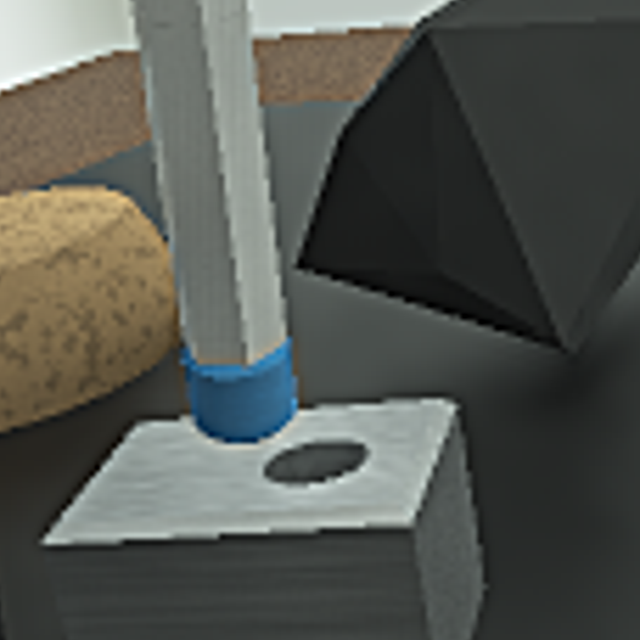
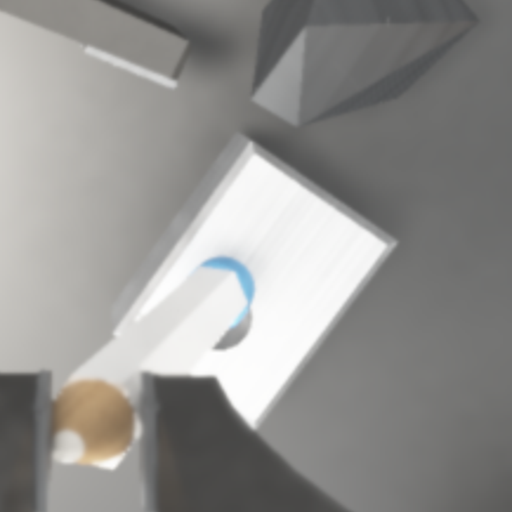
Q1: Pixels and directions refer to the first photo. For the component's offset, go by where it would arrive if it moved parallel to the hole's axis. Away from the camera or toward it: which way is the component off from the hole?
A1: toward
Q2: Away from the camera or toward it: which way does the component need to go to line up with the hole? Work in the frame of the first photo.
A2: away
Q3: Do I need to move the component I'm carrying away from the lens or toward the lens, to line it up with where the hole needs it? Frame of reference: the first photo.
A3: I need to move it away from the lens.
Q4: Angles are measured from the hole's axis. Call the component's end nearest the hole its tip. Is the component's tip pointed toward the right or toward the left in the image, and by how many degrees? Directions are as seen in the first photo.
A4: Toward the left, 4°
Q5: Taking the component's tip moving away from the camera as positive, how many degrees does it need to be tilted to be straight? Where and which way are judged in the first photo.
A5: -14°
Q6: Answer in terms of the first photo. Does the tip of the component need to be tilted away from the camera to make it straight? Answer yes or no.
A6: no
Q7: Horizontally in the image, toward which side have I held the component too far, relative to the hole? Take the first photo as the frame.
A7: The left.
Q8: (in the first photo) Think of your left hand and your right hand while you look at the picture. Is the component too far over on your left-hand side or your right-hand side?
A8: It's too far over on the left-hand side.
